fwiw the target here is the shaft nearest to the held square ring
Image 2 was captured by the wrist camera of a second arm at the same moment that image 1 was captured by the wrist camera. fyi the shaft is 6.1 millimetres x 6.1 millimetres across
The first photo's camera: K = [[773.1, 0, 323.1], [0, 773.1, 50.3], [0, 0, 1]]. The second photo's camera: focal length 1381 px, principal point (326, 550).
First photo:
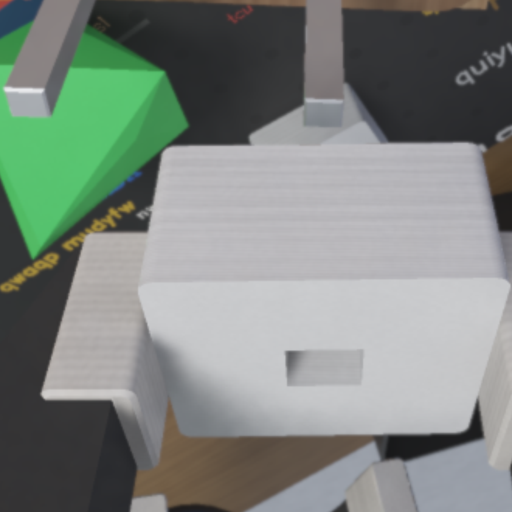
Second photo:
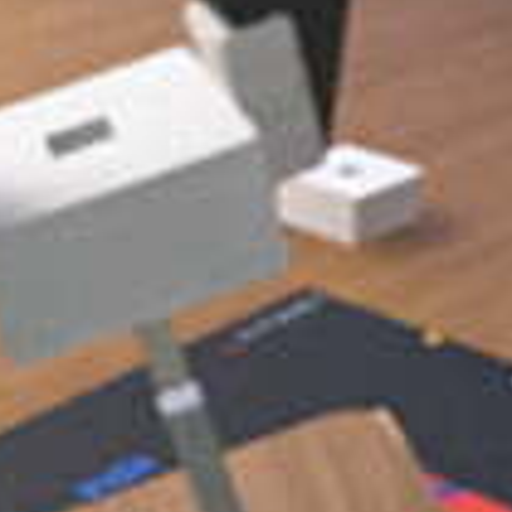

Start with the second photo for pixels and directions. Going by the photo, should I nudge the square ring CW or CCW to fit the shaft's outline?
Nudge it 3° CW.
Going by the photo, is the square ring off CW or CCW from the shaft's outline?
It's off 3° CCW.
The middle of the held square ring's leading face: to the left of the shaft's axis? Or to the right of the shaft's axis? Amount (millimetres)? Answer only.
0 mm
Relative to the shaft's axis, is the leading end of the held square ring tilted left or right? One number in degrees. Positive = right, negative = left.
-1
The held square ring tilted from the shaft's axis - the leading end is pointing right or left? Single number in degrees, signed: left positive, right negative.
+1
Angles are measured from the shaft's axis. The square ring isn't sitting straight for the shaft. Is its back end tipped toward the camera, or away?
Toward
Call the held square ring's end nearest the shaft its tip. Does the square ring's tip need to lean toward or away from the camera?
It needs to lean toward the camera.
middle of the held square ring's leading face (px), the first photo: (322, 236)
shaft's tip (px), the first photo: (323, 115)
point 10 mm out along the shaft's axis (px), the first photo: (323, 163)
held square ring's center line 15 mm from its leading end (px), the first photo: (323, 342)
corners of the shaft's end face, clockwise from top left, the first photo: (304, 100), (344, 101), (341, 129), (303, 127)
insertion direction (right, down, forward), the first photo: [0.00, -0.65, 0.76]
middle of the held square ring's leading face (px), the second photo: (125, 260)
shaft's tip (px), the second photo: (179, 398)
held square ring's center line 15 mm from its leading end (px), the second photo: (88, 159)
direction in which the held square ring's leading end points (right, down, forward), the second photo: [0.22, 0.74, 0.64]
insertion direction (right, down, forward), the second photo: [0.25, 0.75, 0.62]
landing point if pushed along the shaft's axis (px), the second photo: (178, 398)
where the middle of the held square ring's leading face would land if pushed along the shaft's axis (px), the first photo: (322, 114)
